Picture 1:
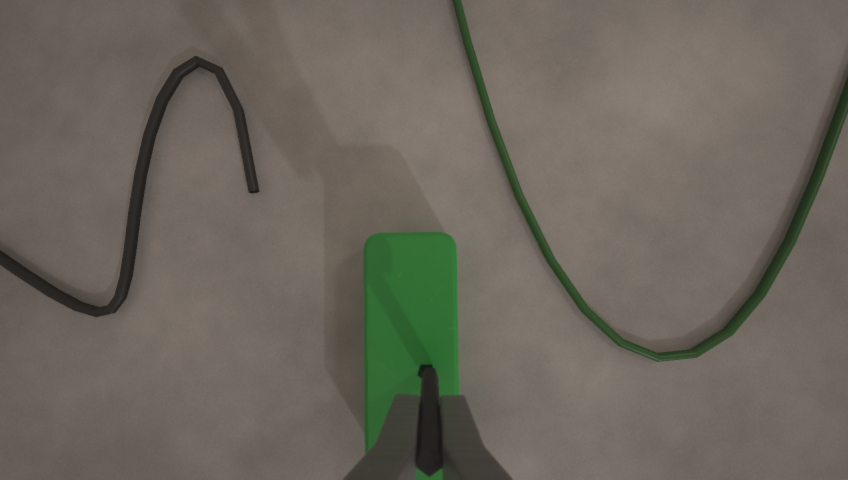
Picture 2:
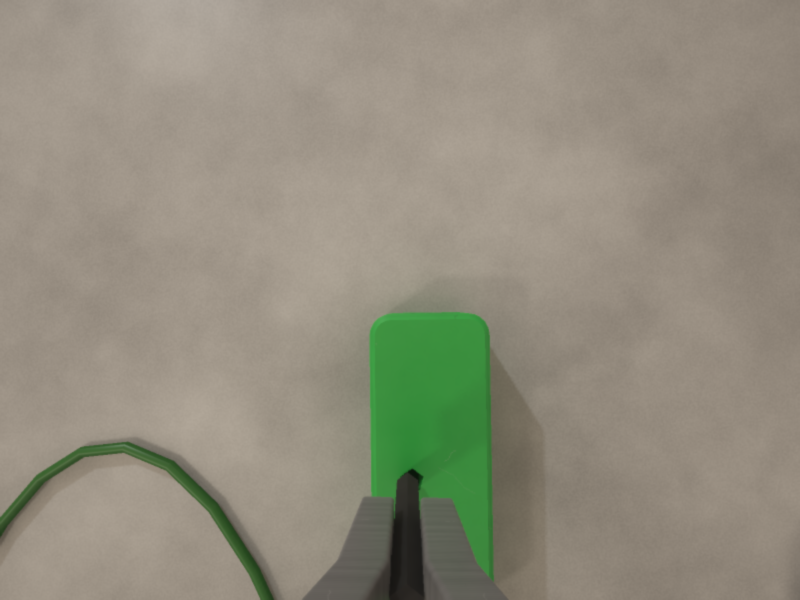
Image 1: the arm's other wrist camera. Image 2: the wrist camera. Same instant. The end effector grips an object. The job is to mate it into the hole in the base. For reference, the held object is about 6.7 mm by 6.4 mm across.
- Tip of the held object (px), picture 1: [429, 374]
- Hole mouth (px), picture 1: [426, 372]
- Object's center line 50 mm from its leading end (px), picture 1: [429, 454]
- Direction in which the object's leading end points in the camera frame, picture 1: [0.02, 0.02, 1.00]
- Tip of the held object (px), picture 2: [407, 483]
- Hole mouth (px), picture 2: [412, 480]
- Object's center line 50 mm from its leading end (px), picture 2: [406, 592]
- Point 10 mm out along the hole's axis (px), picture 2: [412, 495]
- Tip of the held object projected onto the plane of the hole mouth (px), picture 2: [407, 480]
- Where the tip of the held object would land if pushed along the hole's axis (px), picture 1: [429, 372]
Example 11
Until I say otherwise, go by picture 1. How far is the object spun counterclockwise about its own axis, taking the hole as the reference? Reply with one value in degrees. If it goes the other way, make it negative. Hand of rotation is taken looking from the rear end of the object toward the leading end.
-1
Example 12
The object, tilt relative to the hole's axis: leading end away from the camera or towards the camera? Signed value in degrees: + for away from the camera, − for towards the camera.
0
